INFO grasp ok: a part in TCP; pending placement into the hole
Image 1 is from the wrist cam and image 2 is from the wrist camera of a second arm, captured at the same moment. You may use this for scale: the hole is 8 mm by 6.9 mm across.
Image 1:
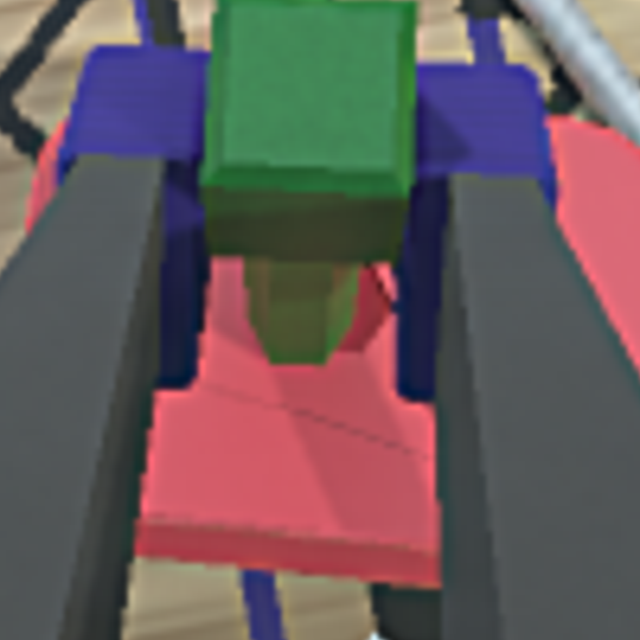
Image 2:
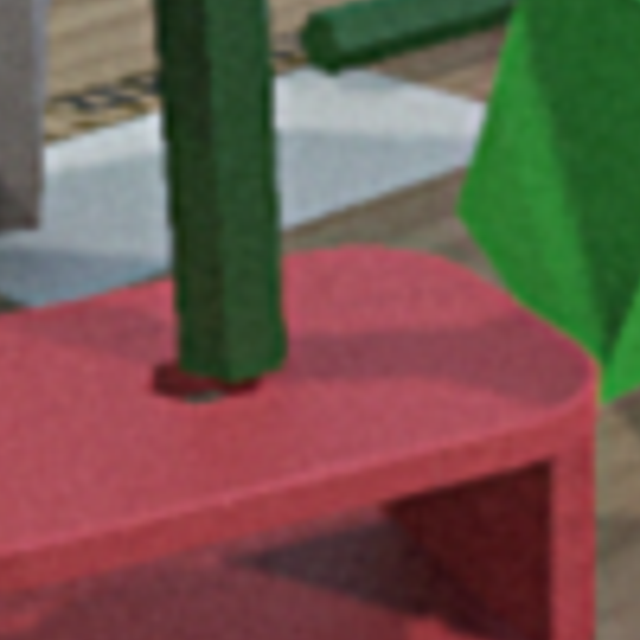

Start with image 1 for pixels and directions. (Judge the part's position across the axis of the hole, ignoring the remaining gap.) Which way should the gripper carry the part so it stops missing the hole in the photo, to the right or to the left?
It should carry it to the right.
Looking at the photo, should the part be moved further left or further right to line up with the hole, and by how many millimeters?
Further right, 3 mm
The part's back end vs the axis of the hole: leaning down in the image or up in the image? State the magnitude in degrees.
0 degrees
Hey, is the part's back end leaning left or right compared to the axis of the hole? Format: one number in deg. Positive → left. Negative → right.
0
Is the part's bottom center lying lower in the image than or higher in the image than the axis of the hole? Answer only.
lower
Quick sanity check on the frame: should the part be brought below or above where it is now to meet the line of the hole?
Above
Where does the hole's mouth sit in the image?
(338, 302)
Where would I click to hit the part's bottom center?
(299, 319)
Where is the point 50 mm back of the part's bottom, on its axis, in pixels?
(310, 102)
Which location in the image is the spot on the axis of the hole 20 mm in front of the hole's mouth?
(346, 229)
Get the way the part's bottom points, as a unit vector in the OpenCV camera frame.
[0.00, 0.27, 0.96]
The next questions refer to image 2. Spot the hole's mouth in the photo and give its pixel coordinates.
(204, 377)
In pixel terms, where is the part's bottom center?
(233, 357)
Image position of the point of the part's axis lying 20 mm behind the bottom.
(213, 38)
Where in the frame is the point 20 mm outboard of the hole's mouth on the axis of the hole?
(182, 54)
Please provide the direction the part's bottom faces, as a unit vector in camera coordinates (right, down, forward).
[0.03, 0.88, 0.47]
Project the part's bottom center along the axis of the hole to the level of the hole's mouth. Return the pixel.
(233, 360)
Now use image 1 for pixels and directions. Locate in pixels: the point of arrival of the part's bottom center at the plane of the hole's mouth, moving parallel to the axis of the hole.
(299, 320)
